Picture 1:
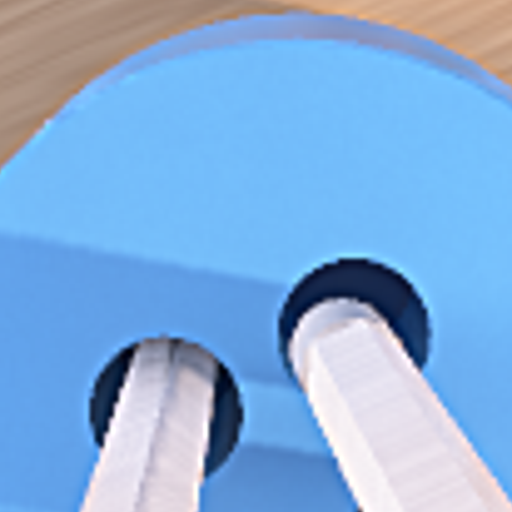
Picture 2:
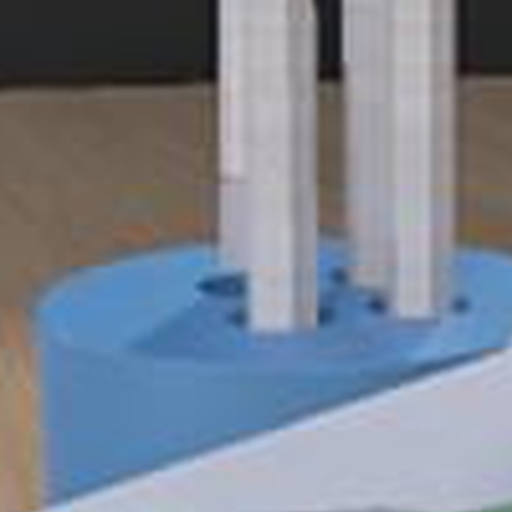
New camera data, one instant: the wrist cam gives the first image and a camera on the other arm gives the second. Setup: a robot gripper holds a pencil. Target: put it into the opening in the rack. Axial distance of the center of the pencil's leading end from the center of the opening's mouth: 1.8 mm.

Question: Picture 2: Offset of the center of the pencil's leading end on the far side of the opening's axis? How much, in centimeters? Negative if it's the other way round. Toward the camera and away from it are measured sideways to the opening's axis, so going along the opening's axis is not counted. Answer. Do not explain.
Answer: -0.1
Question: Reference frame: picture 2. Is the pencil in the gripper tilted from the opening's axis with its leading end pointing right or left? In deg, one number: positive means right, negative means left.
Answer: -1
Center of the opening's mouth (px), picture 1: [354, 335]
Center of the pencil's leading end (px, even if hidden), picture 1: [341, 348]
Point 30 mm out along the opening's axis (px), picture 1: [360, 389]
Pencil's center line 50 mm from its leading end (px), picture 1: [404, 455]
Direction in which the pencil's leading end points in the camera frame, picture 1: [-0.12, -0.28, 0.95]
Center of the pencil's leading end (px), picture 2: [253, 274]
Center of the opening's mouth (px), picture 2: [248, 285]
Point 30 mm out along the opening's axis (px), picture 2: [243, 63]
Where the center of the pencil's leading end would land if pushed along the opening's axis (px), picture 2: [254, 287]
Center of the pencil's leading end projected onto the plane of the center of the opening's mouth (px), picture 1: [340, 345]
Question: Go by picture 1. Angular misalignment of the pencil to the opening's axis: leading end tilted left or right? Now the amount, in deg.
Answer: Left, 5°
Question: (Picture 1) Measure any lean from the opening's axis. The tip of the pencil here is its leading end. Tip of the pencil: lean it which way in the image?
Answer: Right
